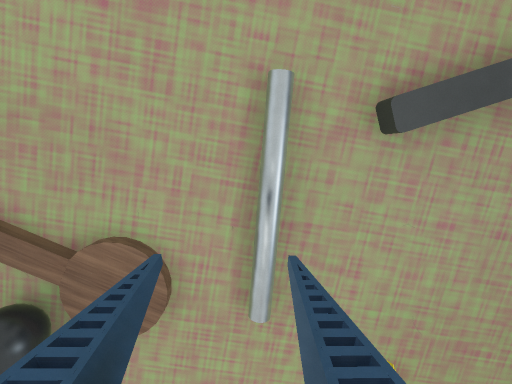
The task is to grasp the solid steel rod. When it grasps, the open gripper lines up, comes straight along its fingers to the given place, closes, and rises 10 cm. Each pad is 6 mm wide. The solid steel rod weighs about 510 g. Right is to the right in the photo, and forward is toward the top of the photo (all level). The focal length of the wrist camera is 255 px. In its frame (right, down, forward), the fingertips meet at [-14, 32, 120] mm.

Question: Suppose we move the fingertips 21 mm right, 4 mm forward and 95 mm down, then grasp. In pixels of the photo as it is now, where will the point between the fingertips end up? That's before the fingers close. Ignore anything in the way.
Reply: [260, 205]

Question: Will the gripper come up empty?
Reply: No

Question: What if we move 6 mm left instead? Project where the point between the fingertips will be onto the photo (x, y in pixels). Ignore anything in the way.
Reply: [211, 259]

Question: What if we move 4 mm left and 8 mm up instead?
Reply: [214, 267]

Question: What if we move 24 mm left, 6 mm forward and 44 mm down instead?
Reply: [193, 221]

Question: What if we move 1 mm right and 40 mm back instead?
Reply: [229, 334]

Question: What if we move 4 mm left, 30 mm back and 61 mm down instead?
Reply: [228, 261]

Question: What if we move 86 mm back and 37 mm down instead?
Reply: [233, 356]

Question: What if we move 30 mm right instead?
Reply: [289, 258]

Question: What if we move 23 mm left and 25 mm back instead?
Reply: [179, 308]
